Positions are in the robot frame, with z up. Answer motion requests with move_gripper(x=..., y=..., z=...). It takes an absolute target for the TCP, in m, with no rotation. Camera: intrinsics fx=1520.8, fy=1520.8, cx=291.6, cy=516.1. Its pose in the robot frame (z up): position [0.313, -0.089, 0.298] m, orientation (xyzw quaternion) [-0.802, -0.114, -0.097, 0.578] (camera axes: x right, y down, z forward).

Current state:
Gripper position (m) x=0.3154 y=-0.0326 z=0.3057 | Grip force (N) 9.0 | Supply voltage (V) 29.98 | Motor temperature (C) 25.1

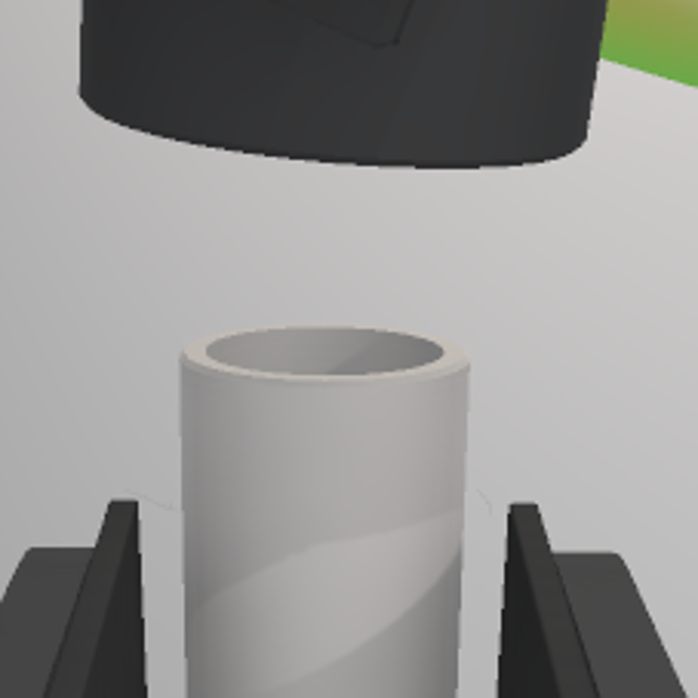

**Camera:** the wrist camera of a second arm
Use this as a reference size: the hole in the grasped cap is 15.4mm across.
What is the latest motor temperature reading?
25.1 C
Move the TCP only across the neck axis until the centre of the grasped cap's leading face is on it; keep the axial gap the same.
move_gripper(x=0.3145, y=-0.0174, z=0.3054)
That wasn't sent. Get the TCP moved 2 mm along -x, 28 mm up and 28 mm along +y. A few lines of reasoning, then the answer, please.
Now at x=0.3154 y=-0.0326 z=0.3057
Move by x=-0.0020 y=0.0280 z=0.0280
x: 0.3154 - 0.0020 = 0.3134
y: -0.0326 + 0.0280 = -0.0046
z: 0.3057 + 0.0280 = 0.3337
=> move_gripper(x=0.3134, y=-0.0046, z=0.3337)
